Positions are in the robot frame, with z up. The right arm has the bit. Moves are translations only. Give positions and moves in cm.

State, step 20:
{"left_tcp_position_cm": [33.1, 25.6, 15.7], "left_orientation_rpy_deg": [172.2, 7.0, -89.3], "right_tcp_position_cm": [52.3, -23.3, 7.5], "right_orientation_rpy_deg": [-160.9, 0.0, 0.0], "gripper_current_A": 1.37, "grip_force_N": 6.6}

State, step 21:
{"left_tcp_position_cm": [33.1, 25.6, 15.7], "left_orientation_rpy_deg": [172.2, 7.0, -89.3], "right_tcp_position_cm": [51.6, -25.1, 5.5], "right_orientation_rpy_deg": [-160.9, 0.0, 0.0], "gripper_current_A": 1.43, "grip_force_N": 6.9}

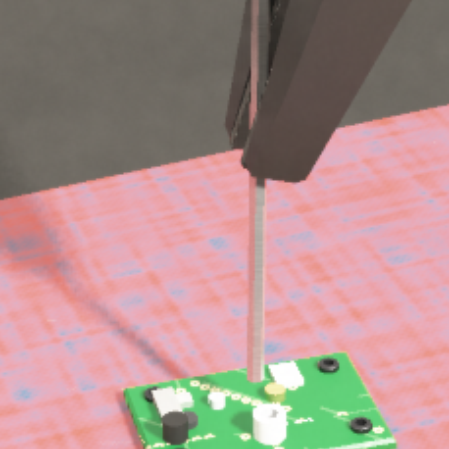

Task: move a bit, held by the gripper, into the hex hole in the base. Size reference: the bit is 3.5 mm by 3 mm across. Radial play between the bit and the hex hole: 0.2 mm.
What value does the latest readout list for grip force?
6.9 N
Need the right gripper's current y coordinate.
-25.1 cm
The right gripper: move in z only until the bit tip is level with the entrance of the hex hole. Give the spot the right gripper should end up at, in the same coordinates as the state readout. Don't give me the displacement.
[51.6, -25.1, 5.1]
